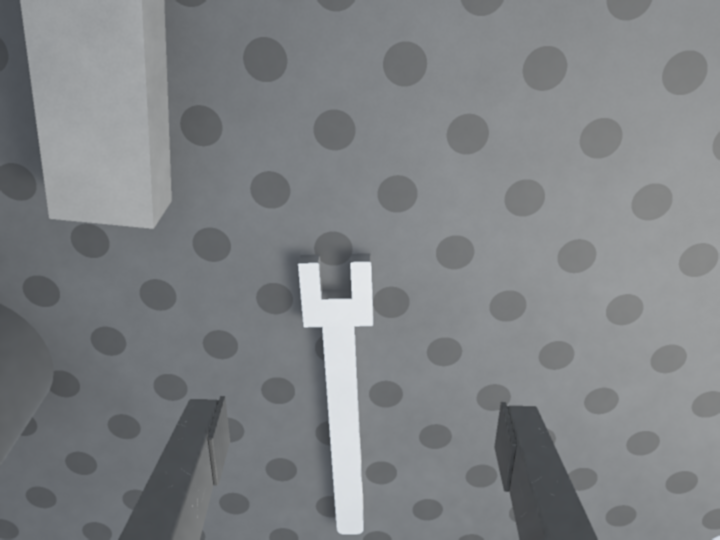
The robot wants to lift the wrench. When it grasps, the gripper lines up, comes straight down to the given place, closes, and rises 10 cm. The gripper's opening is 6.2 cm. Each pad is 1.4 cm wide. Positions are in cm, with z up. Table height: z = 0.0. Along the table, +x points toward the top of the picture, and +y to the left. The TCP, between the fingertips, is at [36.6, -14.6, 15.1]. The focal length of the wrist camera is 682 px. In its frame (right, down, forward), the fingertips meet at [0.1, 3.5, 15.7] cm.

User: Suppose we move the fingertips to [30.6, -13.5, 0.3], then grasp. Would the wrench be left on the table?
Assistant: No.

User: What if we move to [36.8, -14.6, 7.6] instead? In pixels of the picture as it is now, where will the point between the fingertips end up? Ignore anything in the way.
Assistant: [365, 260]

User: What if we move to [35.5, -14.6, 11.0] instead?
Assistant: [364, 355]

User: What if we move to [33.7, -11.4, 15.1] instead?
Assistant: [233, 510]

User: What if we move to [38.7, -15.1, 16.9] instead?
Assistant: [386, 401]

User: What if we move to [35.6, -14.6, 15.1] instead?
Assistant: [362, 456]

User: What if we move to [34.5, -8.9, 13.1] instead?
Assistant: [151, 428]

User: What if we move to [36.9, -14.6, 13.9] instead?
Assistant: [363, 379]
